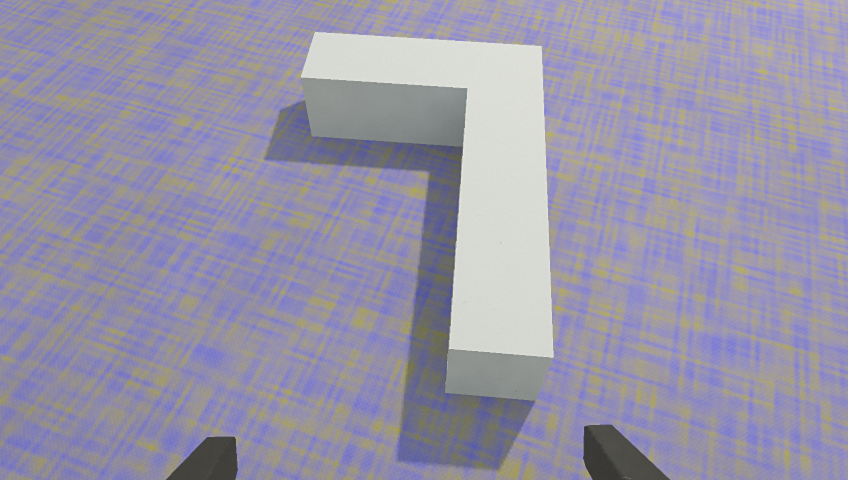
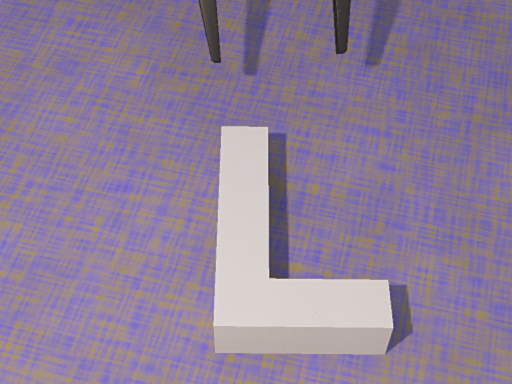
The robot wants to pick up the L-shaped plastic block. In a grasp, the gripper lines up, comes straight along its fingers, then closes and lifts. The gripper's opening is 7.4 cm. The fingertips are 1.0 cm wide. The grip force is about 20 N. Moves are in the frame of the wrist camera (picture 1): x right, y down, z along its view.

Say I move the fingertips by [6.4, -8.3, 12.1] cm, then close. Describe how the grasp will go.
A finger hits the L-shaped plastic block on the way in.
